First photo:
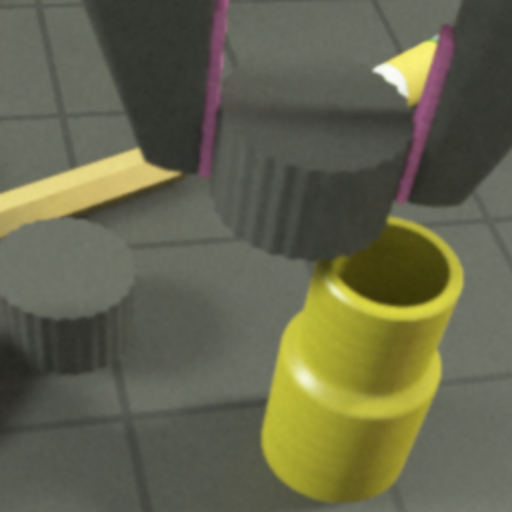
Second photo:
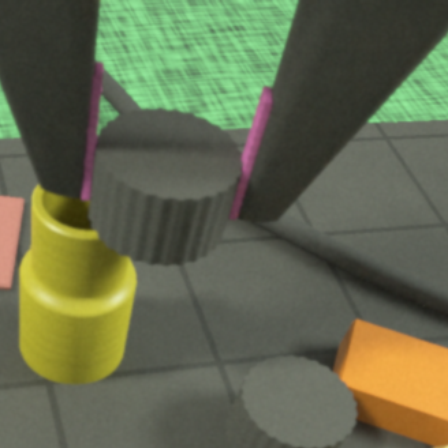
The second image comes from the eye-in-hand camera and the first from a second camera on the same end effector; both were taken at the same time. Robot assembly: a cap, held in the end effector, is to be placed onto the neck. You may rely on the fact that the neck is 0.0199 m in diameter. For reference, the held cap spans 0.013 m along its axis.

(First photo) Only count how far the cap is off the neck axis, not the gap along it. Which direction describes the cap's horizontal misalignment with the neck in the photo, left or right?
Left
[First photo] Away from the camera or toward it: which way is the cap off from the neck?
away
